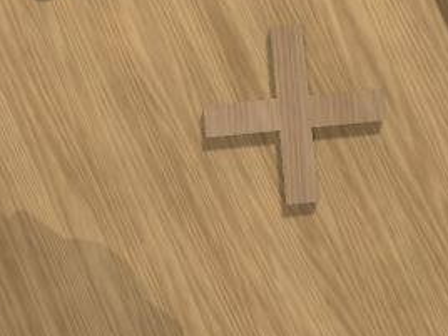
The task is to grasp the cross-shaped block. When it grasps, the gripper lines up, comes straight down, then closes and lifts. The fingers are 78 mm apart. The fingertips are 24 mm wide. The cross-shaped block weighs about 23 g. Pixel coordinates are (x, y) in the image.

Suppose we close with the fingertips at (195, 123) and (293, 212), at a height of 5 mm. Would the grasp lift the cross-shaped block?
No.
